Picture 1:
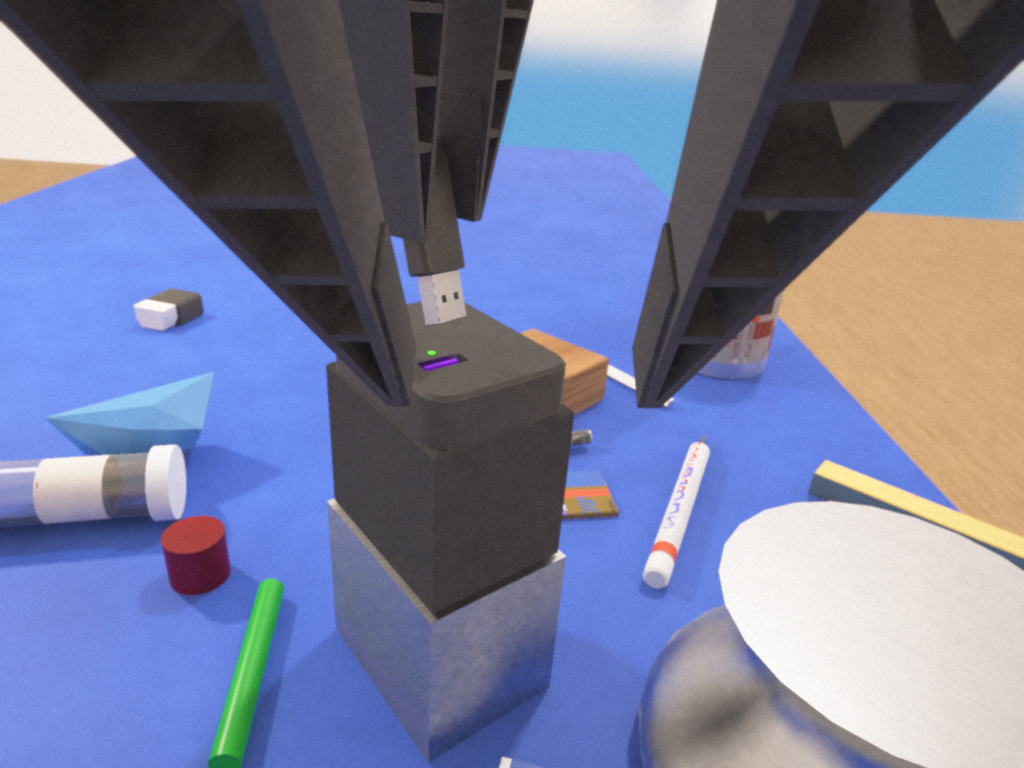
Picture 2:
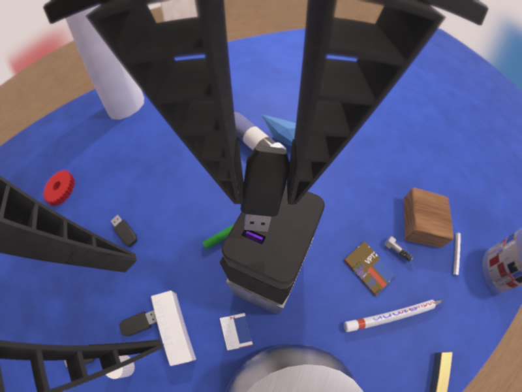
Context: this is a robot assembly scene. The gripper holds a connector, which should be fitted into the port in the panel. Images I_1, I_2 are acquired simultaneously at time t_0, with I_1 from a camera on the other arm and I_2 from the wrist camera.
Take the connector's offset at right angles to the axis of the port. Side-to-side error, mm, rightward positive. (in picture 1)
1 mm
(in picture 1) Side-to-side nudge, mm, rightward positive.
-1 mm
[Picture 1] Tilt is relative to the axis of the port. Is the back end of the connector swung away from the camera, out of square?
Yes
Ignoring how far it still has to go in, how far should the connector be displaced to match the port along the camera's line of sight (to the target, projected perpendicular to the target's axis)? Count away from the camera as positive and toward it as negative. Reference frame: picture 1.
-1 mm
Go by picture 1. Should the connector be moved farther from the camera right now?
No
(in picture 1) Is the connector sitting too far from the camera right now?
Yes
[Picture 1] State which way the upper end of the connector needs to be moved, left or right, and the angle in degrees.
Right, 11.0 degrees
